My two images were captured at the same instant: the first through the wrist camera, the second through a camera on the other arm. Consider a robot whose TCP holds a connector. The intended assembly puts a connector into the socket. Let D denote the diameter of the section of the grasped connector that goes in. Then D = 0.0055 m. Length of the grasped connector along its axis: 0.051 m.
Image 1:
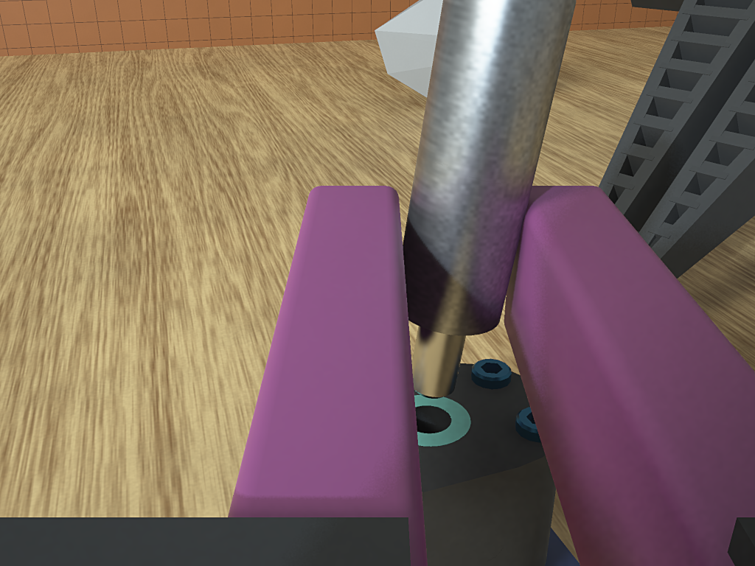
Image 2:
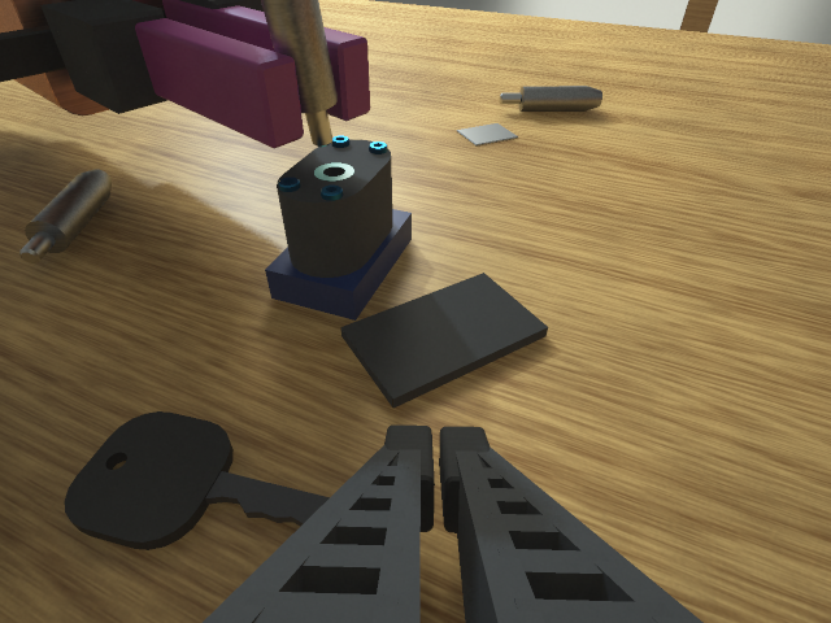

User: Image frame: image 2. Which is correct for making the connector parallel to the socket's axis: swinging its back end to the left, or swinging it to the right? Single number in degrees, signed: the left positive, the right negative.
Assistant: -6

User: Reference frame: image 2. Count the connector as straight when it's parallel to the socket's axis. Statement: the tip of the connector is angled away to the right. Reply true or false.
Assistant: true

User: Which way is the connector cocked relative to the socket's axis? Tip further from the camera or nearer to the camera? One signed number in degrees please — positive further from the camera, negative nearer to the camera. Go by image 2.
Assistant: 5

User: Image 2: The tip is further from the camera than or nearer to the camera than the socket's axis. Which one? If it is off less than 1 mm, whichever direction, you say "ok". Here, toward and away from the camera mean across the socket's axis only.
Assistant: Further

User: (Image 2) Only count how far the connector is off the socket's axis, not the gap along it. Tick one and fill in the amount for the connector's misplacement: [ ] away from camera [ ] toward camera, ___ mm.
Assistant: Away from camera, 2.7 mm

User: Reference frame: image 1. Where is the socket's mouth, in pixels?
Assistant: [427, 419]

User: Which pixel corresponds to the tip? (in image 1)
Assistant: [430, 389]

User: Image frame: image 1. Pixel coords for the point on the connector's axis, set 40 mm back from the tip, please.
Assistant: [500, 39]

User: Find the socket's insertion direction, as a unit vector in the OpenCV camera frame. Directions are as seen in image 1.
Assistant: [0.00, 0.90, 0.44]

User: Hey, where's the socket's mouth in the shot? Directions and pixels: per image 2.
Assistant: [334, 171]

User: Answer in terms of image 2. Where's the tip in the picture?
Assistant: [323, 143]

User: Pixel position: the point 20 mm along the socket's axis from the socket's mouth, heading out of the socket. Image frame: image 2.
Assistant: [326, 94]

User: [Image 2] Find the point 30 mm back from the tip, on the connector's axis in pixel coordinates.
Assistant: [293, 17]

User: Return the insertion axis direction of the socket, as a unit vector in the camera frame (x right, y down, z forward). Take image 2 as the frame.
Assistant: [0.00, 0.76, 0.65]

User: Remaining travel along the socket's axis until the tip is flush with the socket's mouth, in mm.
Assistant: 6.9 mm

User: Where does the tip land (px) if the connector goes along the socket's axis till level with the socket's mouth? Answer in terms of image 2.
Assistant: [326, 167]

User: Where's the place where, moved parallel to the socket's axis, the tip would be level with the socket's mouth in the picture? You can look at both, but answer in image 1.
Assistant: [428, 436]
